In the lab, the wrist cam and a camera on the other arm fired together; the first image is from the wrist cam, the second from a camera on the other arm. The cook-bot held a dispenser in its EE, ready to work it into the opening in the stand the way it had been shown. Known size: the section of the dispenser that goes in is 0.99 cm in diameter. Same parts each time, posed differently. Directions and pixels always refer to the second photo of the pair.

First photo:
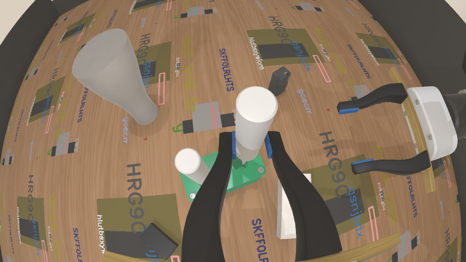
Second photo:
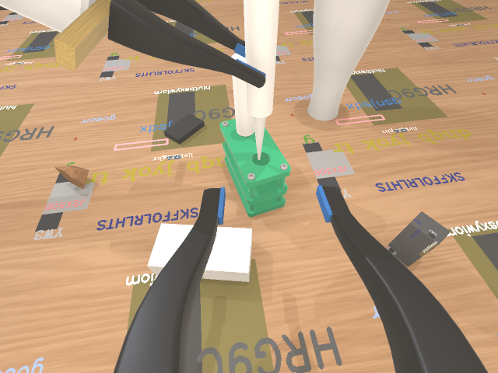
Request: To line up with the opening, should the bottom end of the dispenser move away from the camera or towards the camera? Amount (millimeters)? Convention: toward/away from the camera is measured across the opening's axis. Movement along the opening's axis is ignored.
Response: away, 3.4 mm
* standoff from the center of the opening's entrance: 2.9 mm

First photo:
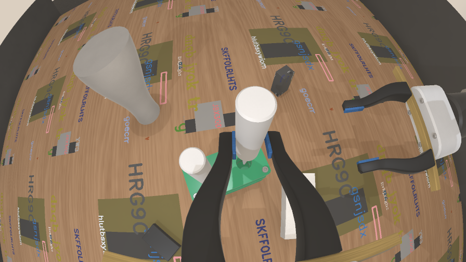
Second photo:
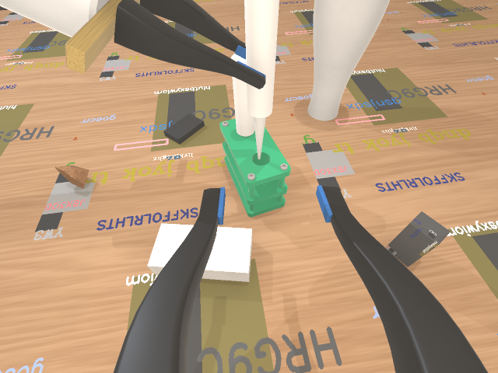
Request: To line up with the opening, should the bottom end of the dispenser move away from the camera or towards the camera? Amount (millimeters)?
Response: away, 0.1 mm
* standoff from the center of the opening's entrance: 0.2 mm

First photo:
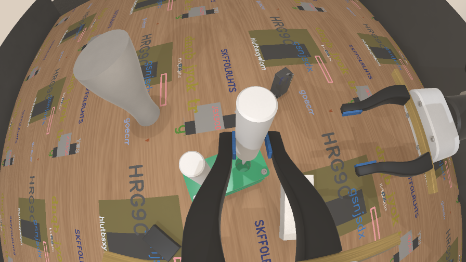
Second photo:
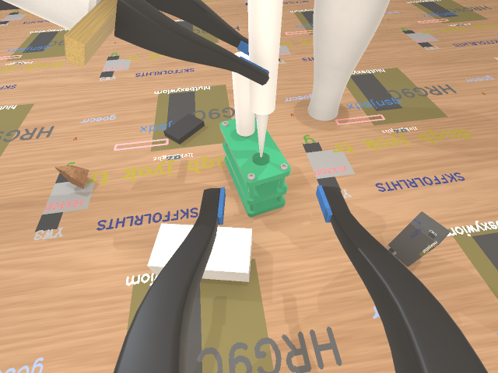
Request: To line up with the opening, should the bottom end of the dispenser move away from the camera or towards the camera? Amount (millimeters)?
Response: away, 0.1 mm
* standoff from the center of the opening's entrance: 3.0 mm

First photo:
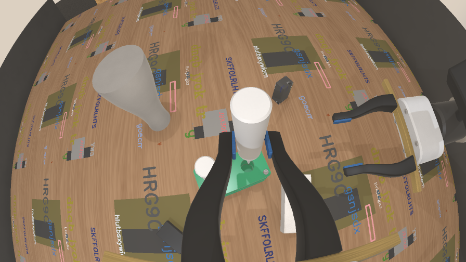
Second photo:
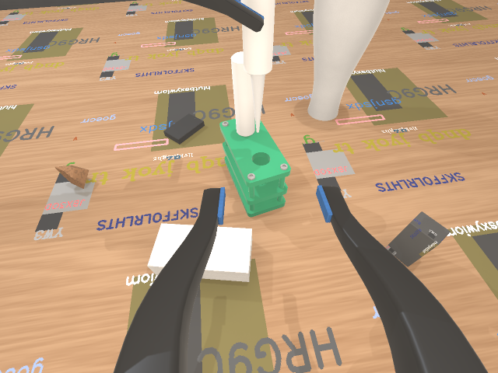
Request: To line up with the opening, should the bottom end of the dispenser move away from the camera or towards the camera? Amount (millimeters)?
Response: towards, 0.3 mm
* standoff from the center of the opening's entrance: 29.8 mm

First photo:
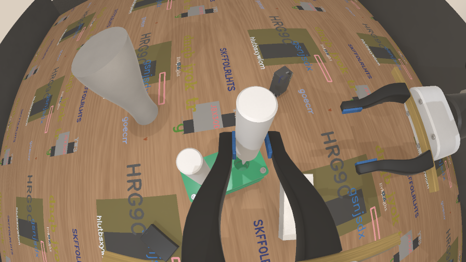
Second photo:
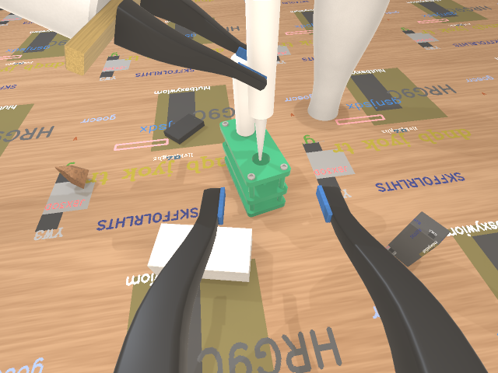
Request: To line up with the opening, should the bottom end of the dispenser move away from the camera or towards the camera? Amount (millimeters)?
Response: away, 1.5 mm
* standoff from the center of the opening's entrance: 0.2 mm

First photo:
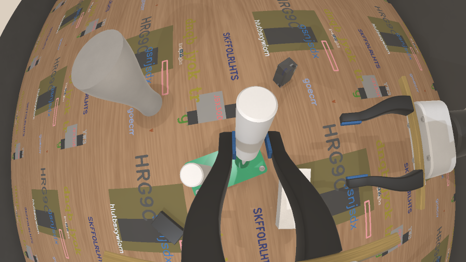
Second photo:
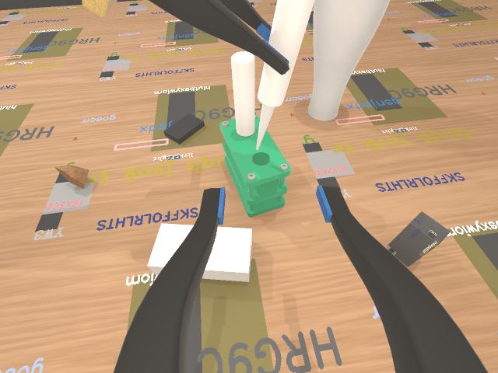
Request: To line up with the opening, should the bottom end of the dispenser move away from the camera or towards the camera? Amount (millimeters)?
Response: away, 0.9 mm
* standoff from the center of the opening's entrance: 12.3 mm
